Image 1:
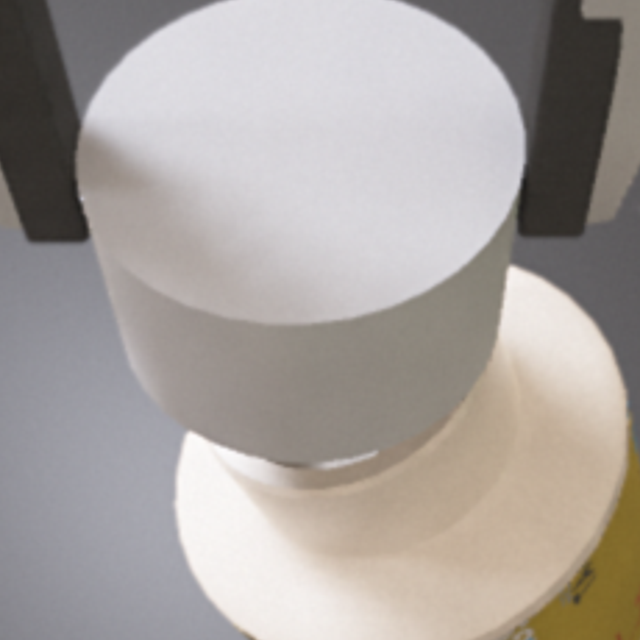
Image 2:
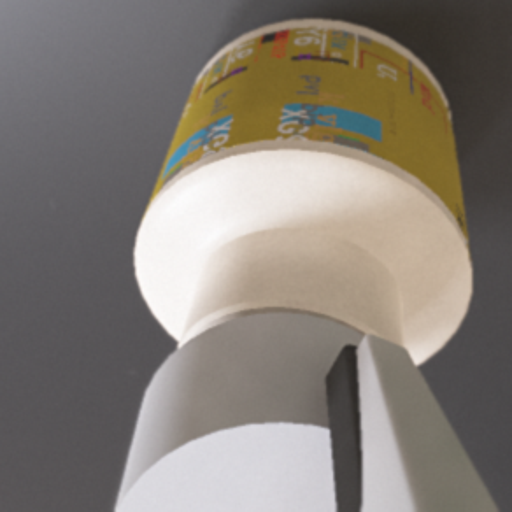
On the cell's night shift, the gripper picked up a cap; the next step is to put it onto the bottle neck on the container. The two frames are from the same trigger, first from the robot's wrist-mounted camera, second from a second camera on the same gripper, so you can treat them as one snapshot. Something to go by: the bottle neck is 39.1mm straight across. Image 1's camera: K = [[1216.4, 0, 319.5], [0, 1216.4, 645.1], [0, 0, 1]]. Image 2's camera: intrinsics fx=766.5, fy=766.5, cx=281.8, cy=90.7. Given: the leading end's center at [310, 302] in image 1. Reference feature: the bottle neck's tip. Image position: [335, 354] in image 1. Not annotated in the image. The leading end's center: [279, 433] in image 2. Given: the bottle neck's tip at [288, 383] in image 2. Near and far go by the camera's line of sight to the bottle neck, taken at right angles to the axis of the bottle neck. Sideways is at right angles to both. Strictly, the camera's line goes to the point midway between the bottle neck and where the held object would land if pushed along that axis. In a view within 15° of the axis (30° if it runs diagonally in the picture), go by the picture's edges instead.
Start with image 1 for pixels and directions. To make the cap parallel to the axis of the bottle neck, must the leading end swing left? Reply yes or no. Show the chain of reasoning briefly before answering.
Leading end at [310, 302]
20 mm back along its center line: [301, 171]
If it were straight, that would be at [243, 182]
The difference has a component of 55.9 px right
At about 9.97 px/mm, that's 55.9 / 9.97 = 5.6 mm
Its rear end leans asin(5.6 / 20) = 16° that way, so its leading end points left
Final answer: No
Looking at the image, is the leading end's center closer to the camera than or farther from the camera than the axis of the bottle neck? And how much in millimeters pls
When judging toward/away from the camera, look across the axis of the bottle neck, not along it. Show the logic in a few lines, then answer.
Image 1: leading end at [310, 302], bottle neck at [335, 354]
Image 2: leading end at [279, 433], bottle neck at [288, 383]
Let g be the gap along the axis, d the offset away from image 1's camera, and s the offset to the right in image 1
s ≈ 0.4 mm
In image 1 it looks 6.6 mm out along the axis: 0.65 g + 0.76 d = 6.6
In image 2 it looks -0.5 mm across the axis (right is positive): -1.0 d - 0.07 s = -0.5
Solving: g = 9.6 mm, d = 0.5 mm
Final answer: 0.5 mm farther
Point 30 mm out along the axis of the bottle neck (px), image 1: [239, 183]
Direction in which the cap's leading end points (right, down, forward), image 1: [0.04, 0.41, 0.91]
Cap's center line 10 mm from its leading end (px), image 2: [279, 482]
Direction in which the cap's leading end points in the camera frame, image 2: [0.00, -0.29, 0.96]
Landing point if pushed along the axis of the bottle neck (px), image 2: [285, 381]
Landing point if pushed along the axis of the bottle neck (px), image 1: [337, 350]
